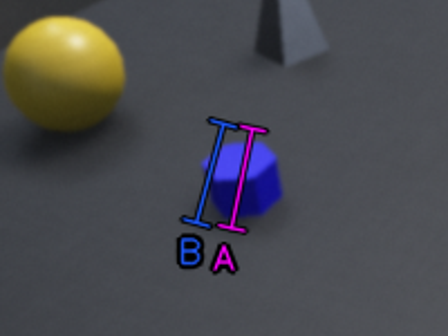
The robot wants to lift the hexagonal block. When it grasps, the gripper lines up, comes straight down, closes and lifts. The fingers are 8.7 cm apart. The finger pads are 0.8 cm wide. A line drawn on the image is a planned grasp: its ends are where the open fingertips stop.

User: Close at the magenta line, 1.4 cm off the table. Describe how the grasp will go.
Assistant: It's held firmly, and lifts cleanly.
